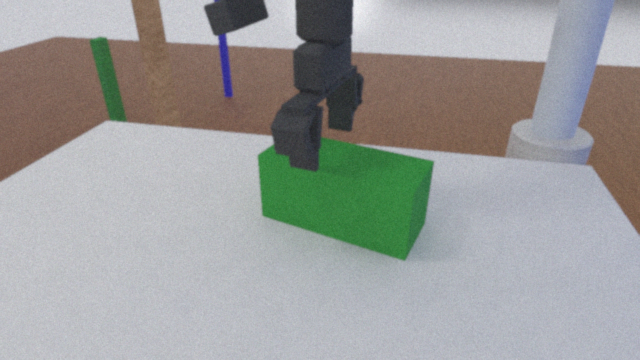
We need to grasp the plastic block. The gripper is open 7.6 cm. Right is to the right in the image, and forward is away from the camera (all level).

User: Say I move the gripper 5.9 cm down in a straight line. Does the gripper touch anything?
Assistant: Yes.
